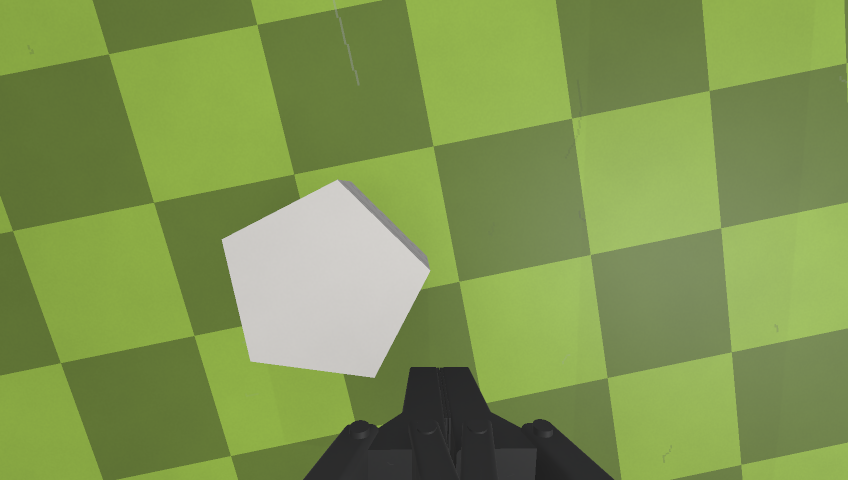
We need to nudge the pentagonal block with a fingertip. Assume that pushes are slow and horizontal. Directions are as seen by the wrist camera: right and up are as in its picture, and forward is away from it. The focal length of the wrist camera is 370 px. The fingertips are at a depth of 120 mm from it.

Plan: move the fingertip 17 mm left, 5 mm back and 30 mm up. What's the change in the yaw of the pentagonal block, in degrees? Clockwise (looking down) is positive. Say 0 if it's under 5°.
-14

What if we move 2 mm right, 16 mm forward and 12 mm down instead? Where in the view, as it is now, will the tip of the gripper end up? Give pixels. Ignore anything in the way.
(443, 410)

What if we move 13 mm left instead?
(399, 396)

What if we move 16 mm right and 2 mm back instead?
(490, 398)

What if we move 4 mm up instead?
(438, 383)

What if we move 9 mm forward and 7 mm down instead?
(437, 407)
